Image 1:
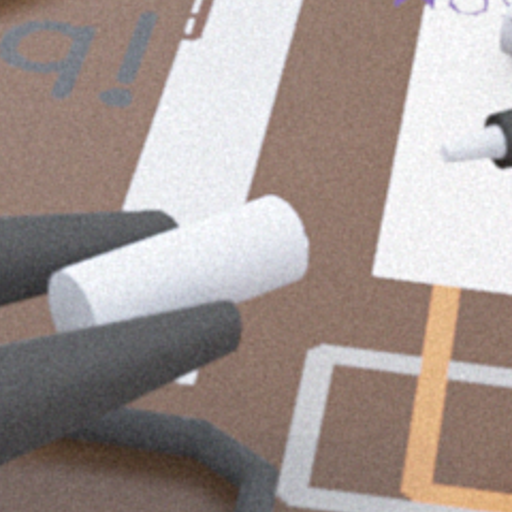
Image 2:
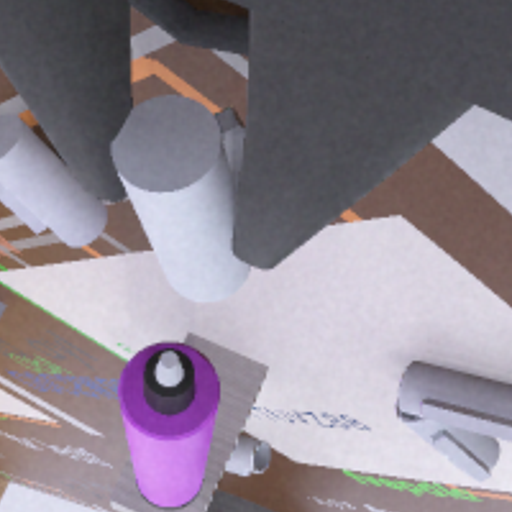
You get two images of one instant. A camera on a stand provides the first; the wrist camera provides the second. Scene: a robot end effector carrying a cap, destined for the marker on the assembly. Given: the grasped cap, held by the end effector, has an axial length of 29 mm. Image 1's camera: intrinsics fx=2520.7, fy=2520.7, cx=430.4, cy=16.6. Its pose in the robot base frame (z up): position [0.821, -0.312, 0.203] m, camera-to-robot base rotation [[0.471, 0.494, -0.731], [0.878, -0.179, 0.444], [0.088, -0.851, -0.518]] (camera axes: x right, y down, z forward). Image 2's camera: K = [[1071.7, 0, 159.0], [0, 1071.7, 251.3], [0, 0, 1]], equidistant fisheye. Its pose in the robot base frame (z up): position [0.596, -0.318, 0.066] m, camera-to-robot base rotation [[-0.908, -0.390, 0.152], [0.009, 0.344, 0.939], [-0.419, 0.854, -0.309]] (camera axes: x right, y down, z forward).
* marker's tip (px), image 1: [444, 154]
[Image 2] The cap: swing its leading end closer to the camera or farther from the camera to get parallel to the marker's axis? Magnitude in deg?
farther, 3°
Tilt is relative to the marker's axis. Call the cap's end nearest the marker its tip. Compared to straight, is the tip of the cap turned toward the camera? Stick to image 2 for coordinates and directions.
Yes
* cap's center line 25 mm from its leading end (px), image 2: [172, 161]
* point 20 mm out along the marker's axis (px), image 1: [292, 189]
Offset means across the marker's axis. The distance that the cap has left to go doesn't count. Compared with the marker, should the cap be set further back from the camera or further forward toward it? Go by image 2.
Further forward
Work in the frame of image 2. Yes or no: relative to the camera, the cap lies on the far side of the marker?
Yes
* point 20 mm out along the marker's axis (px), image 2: [169, 316]
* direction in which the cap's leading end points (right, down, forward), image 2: [0.18, 0.39, 0.90]
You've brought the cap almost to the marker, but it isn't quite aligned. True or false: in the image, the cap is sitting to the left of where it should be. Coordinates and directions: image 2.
False
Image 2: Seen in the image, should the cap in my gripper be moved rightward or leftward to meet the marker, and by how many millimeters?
Leftward, 4.2 mm
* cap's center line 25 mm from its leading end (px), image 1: [101, 305]
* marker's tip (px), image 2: [169, 359]
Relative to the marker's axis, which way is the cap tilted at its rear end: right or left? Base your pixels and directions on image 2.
left
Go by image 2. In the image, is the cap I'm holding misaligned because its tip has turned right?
Yes
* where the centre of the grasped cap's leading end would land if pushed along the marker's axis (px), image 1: [433, 201]
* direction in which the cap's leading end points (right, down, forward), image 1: [0.78, -0.25, 0.58]
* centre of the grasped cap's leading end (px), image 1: [283, 238]
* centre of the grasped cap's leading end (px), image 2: [208, 261]
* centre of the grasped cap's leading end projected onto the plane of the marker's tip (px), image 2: [203, 311]
